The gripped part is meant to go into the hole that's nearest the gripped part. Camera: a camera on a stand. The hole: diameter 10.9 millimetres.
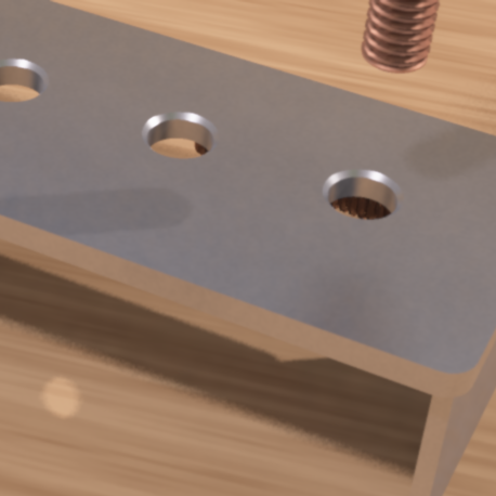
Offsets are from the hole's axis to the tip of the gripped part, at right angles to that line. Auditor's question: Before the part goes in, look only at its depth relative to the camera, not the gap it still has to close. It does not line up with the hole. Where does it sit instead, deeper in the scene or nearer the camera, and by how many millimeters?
Deeper in the scene, 1 mm
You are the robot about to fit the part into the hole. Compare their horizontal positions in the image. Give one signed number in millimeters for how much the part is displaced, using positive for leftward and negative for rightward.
-1 mm
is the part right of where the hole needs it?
yes
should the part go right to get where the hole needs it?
no
